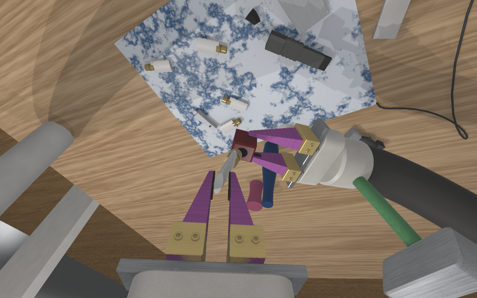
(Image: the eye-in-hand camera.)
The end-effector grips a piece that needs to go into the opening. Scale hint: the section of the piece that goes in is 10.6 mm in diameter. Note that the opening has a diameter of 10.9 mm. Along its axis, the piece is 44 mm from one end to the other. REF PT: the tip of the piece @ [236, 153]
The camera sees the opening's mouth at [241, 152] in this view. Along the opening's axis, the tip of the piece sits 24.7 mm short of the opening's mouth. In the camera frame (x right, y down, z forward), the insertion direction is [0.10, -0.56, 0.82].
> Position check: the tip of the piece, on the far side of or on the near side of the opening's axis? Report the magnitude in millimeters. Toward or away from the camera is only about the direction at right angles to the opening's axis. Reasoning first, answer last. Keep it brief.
Tip at [236, 153], opening at [241, 152]
Gap along the axis ≈ 24.7 mm
Pushed straight in, it lands at [238, 138]
Its miss has a component of 13.4 px to the near side
Scale that way ≈ 0.86 px/mm
Offset = 13.4 / 0.86 = 15.6 mm
Answer: Near side, 15.6 mm
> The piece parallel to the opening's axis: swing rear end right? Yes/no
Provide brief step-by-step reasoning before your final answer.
Tip at [236, 153]
30 mm back along its center line: [224, 172]
If it were straight, that would be at [231, 177]
The difference has a component of 7.7 px left
At about 1.34 px/mm, that's 7.7 / 1.34 = 5.7 mm
Its rear end leans asin(5.7 / 30) = 11° that way, so its tip points right
Answer: Yes
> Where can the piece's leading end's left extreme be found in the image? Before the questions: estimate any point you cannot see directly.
[230, 152]
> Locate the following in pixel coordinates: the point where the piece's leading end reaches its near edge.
[236, 148]
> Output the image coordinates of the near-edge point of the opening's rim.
[242, 148]
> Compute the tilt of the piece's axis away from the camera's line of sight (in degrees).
33°
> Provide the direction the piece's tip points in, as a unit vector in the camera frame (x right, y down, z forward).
[0.27, -0.45, 0.85]
